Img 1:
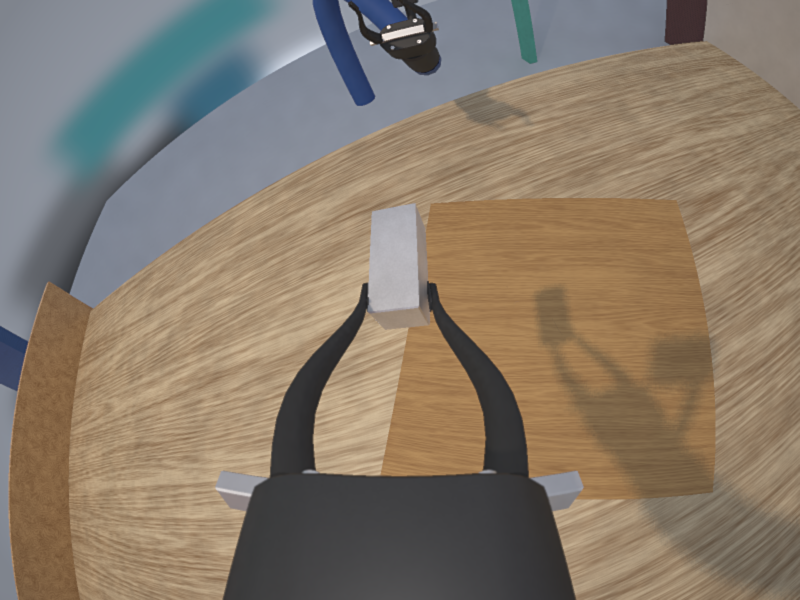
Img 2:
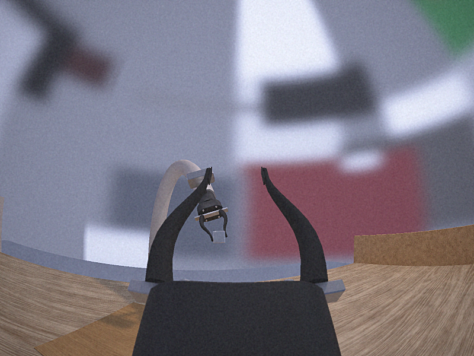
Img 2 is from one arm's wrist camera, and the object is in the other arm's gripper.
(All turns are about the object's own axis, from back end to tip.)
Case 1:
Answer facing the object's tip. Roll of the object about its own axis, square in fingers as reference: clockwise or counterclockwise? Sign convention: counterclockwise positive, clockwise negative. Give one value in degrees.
-16
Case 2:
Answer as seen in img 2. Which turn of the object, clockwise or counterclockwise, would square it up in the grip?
counterclockwise
